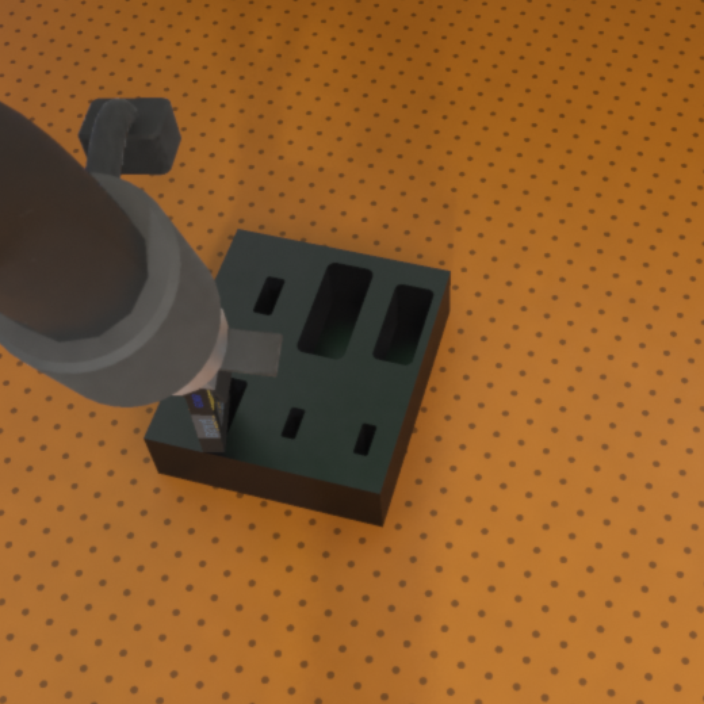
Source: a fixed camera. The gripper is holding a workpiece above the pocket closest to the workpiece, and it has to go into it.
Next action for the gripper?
Tilt the workpiece's tail end 5° farther from the camera, pivoting on its tip. Twist it 15° clockwise, as seen from its tail end. Move the workpiece 6.0 mm right and 10.3 mm farther from the camera. Then slide it straight in.
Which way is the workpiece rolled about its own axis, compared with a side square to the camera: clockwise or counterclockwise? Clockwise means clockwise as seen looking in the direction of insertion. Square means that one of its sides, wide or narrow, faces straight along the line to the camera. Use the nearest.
clockwise
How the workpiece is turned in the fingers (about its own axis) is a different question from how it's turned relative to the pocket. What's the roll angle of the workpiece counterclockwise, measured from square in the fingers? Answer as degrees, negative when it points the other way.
8
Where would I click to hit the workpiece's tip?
[216, 423]
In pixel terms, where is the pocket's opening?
[222, 407]
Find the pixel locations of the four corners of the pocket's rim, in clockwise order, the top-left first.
[220, 375], [248, 381], [224, 440], [196, 433]
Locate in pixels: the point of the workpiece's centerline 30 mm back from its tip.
[209, 398]
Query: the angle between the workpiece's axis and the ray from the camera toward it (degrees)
28°
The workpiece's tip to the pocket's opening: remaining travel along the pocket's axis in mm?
1.5 mm
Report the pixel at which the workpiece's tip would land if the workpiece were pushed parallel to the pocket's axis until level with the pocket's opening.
[216, 425]
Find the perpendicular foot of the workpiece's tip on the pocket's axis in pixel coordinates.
[222, 405]
